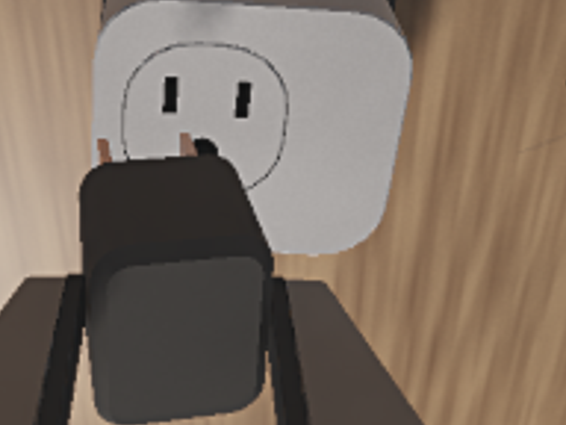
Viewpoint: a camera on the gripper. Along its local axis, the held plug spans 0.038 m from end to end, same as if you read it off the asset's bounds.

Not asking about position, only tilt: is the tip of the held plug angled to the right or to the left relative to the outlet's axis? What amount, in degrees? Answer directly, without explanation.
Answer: 10.3° left

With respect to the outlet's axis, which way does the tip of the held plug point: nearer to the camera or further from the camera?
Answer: further

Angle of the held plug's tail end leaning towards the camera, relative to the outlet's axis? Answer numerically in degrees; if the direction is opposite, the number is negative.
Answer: 2.0
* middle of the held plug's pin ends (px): (143, 180)
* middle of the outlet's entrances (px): (204, 123)
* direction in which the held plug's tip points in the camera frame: [-0.20, -0.43, 0.88]
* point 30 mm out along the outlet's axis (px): (206, 224)
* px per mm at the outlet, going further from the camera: 4.9
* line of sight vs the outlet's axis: 29.9°
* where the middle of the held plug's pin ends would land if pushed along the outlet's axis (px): (148, 122)
